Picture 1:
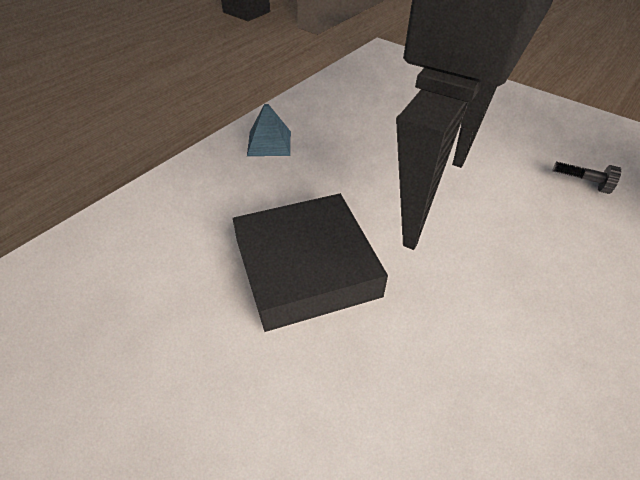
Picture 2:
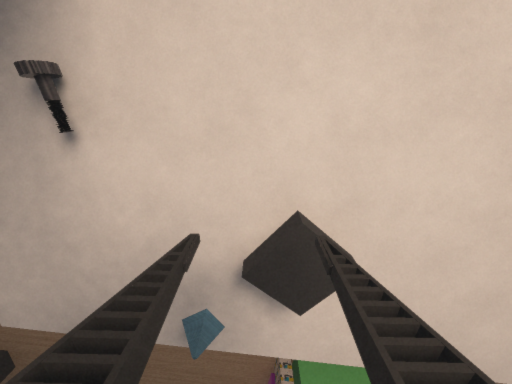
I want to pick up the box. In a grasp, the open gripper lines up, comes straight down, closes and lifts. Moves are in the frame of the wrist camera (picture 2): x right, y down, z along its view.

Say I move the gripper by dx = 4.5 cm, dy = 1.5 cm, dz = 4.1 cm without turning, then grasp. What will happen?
The fingers miss it, and close on air.

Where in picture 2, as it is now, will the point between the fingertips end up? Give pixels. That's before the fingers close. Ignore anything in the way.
[306, 245]
